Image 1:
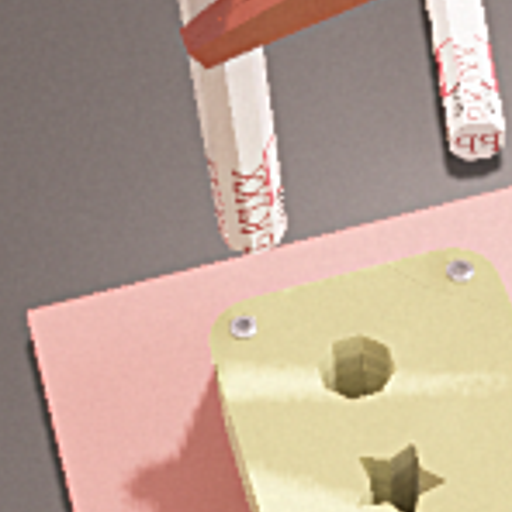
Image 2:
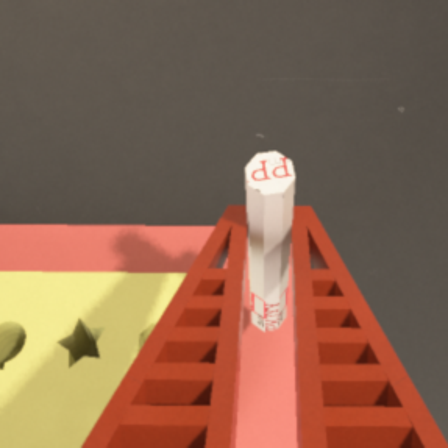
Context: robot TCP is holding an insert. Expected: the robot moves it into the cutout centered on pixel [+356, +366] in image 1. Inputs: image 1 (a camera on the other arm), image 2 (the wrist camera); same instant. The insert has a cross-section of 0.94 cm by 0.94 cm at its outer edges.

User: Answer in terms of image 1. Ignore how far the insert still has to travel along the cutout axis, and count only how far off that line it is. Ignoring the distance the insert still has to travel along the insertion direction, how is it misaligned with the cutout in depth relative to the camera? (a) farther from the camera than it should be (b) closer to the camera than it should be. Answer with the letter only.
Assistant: a

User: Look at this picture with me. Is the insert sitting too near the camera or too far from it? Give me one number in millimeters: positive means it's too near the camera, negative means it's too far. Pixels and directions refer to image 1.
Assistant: -28 mm
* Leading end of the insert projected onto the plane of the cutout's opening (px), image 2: (268, 314)
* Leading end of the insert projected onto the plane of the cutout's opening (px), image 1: (253, 232)
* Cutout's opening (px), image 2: (158, 342)
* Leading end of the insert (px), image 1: (252, 228)
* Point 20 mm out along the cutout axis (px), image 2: (149, 314)
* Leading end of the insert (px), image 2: (268, 313)
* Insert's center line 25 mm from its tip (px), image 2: (268, 275)

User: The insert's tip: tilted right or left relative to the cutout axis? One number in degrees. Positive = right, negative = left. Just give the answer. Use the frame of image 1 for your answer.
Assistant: 0
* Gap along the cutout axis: 1 mm
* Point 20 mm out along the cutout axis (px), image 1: (348, 282)
